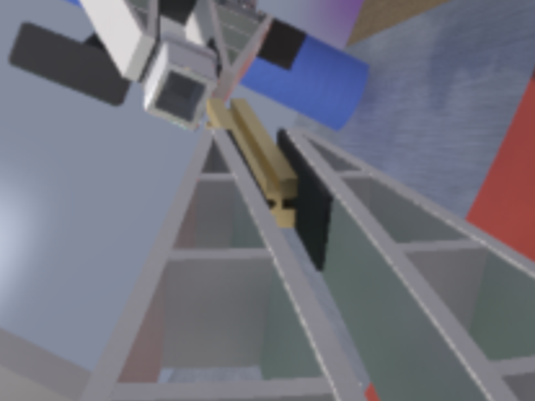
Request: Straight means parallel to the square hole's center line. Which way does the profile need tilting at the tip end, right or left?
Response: Right

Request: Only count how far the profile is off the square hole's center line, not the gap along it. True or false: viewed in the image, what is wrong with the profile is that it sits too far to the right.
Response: True

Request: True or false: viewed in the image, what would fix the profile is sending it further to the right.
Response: False

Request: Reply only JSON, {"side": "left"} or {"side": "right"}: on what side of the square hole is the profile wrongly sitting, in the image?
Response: {"side": "right"}

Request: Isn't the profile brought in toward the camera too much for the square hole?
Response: No

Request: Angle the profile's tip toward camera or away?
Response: toward

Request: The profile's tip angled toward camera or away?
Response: away

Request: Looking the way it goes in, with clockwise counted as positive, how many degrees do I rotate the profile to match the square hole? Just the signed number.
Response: +23

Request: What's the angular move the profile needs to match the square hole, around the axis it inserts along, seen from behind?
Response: 23 degrees clockwise
